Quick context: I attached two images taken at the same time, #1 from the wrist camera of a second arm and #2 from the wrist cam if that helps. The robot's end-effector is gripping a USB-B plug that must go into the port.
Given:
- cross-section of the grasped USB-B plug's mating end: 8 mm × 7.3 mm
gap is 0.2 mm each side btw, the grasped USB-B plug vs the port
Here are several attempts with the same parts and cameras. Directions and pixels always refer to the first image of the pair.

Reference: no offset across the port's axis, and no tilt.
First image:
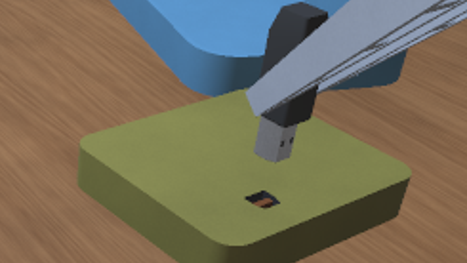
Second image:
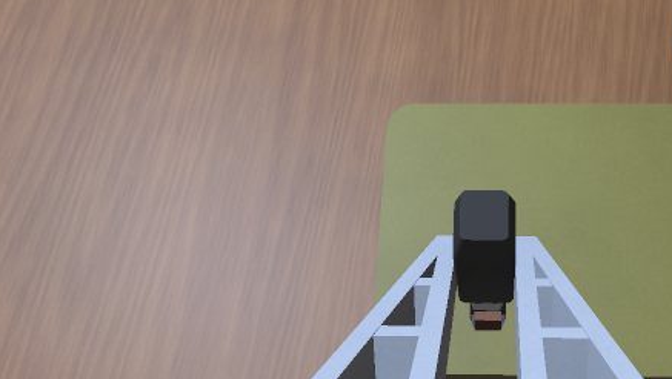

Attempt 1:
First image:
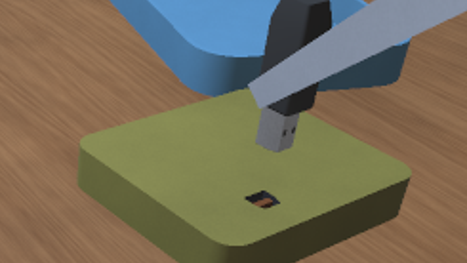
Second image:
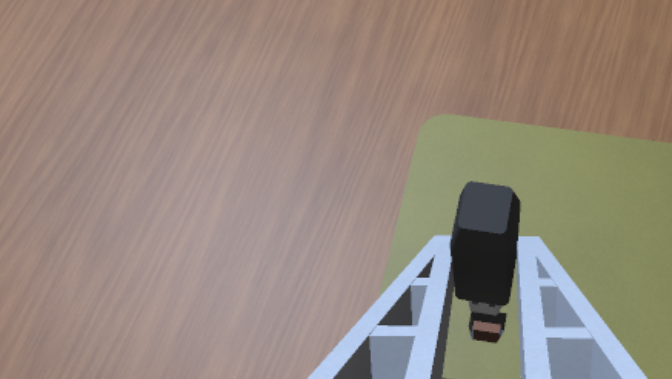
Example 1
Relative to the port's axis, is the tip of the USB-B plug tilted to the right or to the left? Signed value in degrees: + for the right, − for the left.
0.2
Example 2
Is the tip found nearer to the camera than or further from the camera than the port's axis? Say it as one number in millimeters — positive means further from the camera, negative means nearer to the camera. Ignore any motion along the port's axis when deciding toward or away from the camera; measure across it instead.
0.0
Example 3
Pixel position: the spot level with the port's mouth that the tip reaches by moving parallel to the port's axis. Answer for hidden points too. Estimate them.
(263, 199)

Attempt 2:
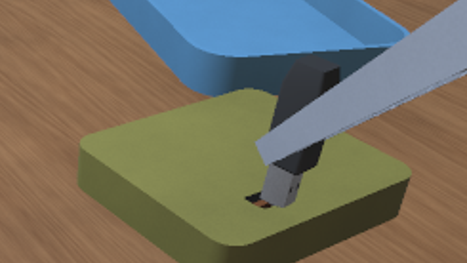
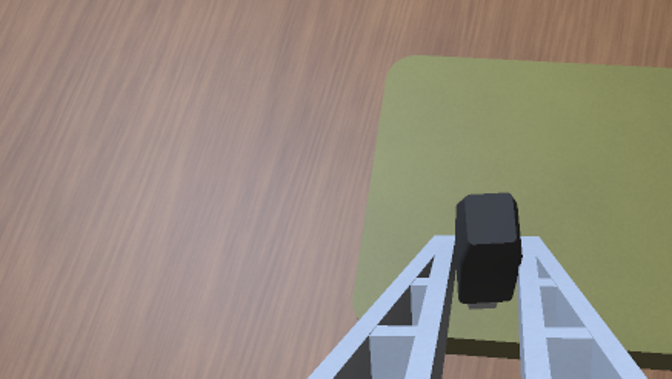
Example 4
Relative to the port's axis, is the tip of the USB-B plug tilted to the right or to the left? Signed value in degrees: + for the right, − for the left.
-2.8
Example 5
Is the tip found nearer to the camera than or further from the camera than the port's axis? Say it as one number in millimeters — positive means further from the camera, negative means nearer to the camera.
-1.6
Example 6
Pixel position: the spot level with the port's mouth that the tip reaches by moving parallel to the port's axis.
(277, 205)

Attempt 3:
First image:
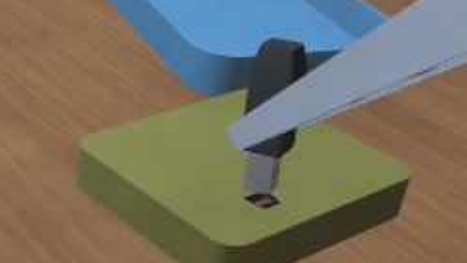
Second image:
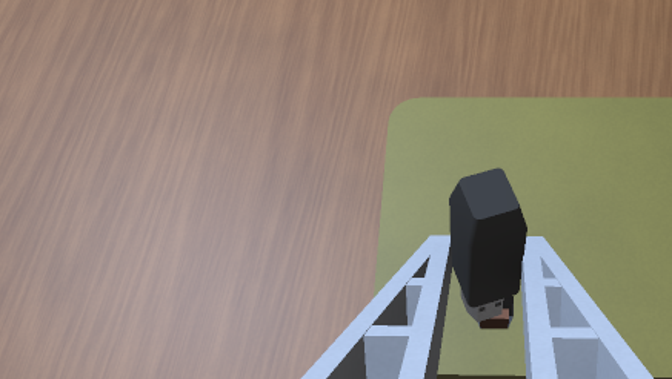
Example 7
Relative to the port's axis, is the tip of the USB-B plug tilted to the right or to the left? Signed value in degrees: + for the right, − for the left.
3.1
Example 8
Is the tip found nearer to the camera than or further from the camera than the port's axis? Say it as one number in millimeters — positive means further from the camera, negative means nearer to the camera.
-1.8
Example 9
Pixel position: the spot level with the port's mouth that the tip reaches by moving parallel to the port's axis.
(257, 202)

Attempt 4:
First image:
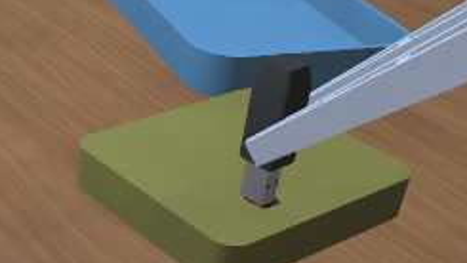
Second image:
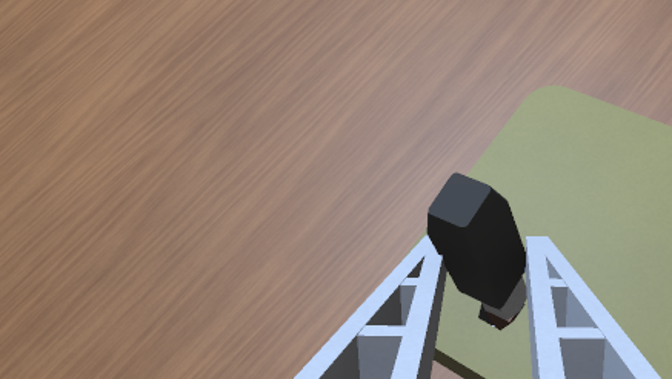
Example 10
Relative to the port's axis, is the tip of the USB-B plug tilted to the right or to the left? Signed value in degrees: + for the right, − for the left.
0.0
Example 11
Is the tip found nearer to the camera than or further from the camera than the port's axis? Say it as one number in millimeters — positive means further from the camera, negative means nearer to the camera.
1.4
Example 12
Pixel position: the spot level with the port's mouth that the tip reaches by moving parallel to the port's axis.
(258, 196)

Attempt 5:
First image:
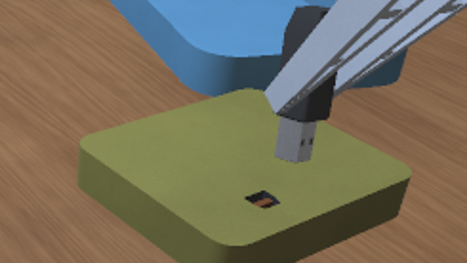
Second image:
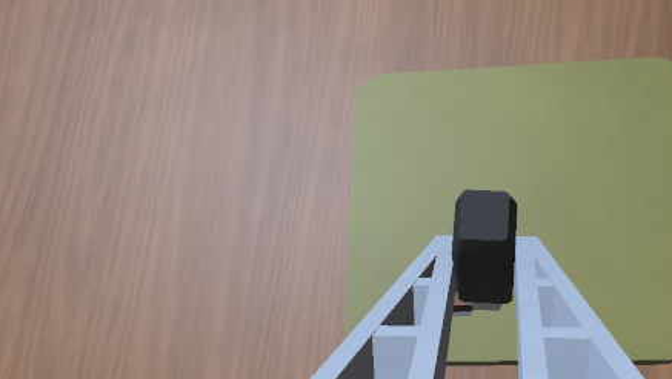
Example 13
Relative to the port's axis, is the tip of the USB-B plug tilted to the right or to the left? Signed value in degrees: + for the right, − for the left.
3.7
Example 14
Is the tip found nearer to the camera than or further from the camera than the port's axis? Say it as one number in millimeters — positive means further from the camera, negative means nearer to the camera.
6.2
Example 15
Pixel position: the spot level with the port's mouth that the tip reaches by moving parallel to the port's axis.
(285, 193)
